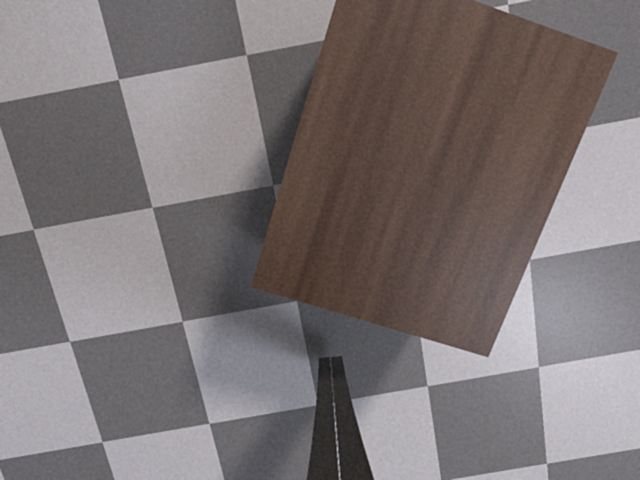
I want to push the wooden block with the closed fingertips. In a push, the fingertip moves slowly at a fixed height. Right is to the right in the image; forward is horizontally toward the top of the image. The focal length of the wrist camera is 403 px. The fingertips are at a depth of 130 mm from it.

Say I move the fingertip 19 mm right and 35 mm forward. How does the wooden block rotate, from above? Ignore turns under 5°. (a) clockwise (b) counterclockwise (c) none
b
